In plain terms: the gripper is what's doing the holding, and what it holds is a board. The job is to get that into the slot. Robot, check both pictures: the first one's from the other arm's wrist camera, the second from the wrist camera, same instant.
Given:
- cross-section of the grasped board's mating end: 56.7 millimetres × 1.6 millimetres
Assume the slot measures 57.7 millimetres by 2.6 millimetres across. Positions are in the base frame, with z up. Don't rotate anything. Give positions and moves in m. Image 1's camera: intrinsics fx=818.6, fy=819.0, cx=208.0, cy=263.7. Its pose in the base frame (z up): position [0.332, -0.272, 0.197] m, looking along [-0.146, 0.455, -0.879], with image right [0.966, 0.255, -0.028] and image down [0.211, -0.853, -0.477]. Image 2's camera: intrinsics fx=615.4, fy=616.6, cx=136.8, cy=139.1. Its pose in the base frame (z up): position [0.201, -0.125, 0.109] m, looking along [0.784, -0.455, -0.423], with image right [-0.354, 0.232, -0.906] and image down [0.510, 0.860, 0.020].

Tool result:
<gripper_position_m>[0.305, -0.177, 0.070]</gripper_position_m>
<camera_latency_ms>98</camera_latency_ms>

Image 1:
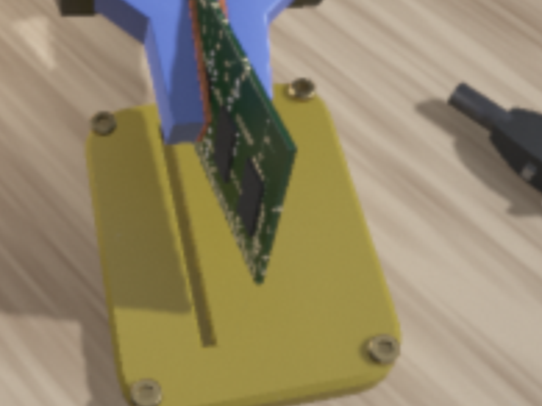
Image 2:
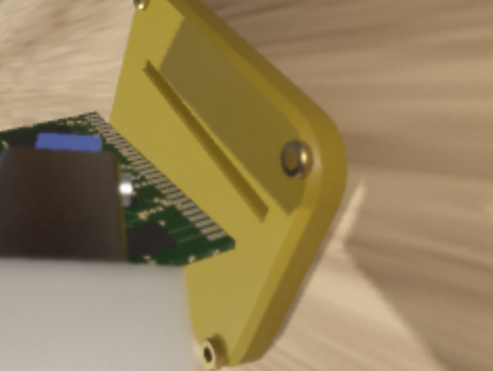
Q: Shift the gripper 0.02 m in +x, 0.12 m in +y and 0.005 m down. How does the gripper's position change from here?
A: [0.020, 0.120, -0.005]

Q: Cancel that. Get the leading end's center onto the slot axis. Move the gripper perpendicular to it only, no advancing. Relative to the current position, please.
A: [-0.005, -0.007, 0.000]
